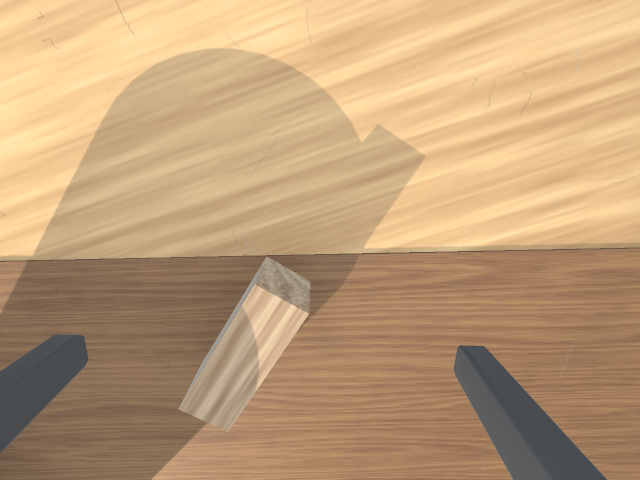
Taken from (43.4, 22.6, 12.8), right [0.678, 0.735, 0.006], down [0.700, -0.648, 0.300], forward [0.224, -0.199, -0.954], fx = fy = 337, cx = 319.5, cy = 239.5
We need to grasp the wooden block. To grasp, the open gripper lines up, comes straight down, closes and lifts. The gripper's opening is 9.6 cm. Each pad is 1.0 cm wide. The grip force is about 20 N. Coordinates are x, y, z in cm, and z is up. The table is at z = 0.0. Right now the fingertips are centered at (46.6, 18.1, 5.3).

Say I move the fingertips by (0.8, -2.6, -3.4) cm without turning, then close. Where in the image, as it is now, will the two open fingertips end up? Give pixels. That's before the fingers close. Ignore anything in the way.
(122, 347) and (376, 354)

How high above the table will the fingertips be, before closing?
1.9 cm

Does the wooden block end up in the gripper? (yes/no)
yes

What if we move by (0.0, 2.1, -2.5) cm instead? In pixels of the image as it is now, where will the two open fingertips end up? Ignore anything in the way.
(177, 261) and (479, 270)
